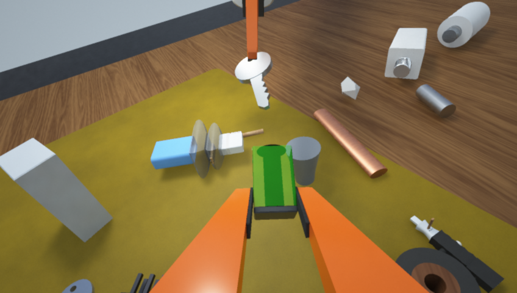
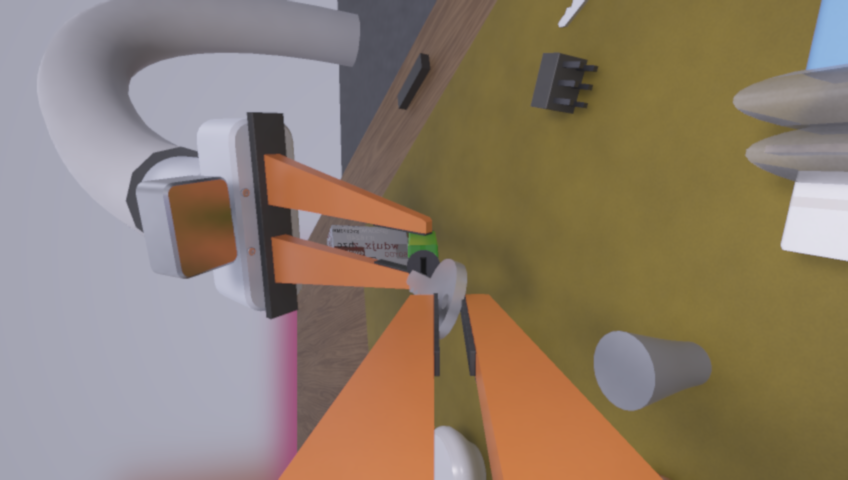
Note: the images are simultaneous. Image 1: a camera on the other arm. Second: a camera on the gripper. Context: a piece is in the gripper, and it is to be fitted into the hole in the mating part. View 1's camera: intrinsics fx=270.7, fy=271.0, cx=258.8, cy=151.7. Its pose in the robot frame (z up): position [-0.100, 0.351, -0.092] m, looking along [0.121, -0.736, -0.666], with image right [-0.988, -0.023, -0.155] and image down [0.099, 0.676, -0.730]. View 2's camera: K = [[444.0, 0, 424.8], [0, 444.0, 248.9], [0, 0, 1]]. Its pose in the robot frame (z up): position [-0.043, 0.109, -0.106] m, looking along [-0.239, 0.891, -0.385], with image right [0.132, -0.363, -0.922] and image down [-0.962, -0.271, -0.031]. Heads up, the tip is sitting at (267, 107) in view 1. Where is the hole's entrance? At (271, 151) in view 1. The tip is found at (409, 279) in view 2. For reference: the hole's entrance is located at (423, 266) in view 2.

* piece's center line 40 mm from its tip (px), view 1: (252, 63)
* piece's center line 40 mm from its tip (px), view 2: (447, 301)
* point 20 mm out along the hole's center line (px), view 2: (424, 282)
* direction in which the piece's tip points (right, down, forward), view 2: [-0.27, -0.07, 0.96]
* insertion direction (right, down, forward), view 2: [-0.02, -0.24, 0.97]
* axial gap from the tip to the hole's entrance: 20.2 mm
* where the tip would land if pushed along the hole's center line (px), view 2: (410, 263)
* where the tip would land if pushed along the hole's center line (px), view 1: (269, 146)

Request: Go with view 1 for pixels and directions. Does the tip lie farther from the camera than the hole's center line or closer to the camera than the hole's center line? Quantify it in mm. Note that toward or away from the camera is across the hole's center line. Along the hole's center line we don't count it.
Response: closer, 5.0 mm

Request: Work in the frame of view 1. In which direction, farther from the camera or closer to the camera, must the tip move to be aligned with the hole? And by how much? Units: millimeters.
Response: farther, 5.0 mm

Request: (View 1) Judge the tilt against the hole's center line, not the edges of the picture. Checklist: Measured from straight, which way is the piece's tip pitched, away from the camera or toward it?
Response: The tip is pitched 14.7° toward the camera.

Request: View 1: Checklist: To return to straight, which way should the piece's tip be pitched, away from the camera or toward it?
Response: The tip should be pitched 14.7° away from the camera.

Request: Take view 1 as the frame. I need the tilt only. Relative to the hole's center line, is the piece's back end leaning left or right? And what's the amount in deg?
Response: left, 9.9 degrees

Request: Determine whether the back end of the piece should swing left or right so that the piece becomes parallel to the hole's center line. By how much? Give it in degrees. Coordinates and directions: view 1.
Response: right, 9.9 degrees

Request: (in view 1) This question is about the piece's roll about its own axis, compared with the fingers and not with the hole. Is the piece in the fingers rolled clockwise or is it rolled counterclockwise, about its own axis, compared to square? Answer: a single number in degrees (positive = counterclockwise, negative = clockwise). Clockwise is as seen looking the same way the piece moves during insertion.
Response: -20.6

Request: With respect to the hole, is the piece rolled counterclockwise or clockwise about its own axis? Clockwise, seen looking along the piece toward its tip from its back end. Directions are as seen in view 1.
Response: clockwise
